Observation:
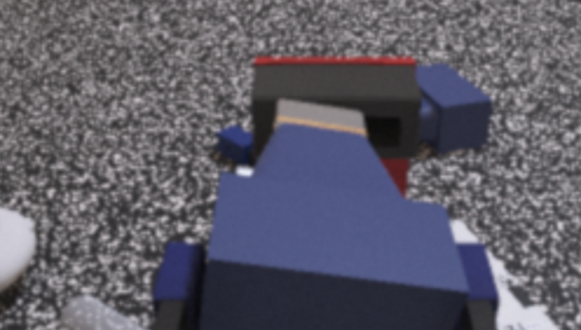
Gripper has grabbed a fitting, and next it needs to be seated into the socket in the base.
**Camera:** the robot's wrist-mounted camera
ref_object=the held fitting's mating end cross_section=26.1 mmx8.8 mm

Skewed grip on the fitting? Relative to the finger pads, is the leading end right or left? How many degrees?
2° left
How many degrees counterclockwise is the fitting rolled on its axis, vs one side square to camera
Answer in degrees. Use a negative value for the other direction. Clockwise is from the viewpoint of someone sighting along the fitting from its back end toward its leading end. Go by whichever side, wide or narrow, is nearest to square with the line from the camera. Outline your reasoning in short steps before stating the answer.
Across its leading end, its midline runs from (278, 111) to (357, 123)
Square to the camera, that would run from (277, 119) to (358, 115)
So it's rolled about 13° clockwise
So: -13
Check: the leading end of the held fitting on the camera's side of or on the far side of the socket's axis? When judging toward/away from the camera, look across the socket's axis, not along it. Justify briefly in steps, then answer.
Leading end at (318, 117), socket at (358, 132)
Gap along the axis ≈ 15.6 mm
Pushed straight in, it lands at (318, 96)
Its miss has a component of 37.3 px towards the camera
Scale that way ≈ 2.68 px/mm
Offset = 37.3 / 2.68 = 13.9 mm
So: camera's side
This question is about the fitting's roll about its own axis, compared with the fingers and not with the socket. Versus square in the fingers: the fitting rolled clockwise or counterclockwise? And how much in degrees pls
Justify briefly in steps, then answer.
Across its leading end, its midline runs from (278, 111) to (357, 123)
Square in the fingers, that would run from (277, 118) to (358, 116)
So it's rolled about 11° clockwise
So: 11° clockwise
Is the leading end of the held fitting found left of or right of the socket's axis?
left
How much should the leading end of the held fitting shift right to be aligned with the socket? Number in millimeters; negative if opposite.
12.6
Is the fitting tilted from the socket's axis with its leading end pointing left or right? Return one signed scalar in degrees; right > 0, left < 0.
-2
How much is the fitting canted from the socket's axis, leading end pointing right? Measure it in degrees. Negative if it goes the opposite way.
-2
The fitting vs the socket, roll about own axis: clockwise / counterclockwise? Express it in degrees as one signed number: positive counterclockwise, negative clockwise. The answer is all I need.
-11
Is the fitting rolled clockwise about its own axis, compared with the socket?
yes
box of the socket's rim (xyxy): [314, 116, 402, 147]
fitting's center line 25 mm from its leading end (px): (320, 159)
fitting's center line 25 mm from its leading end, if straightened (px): (317, 157)
